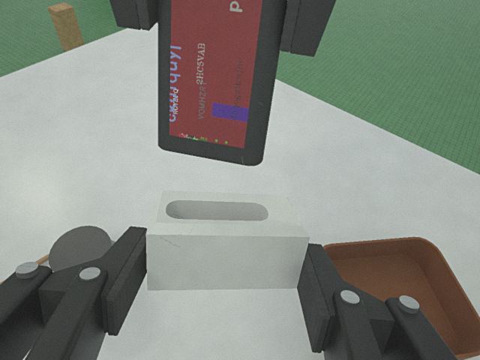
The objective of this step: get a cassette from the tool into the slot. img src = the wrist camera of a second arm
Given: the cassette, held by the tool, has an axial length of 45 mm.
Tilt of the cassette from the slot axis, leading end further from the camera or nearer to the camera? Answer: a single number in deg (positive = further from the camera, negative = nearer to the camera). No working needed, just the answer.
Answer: -1
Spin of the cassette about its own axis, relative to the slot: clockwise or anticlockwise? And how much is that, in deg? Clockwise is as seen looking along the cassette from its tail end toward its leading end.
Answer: clockwise, 20 degrees
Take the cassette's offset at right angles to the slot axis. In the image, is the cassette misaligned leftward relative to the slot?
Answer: Yes
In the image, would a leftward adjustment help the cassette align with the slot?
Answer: No
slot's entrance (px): (218,210)
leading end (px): (210,153)
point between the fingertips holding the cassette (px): (219,31)
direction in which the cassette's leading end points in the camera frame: [-0.11, 0.90, 0.42]
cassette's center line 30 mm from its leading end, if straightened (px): (218,38)
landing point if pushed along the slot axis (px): (205,207)
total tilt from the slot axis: 1 degree
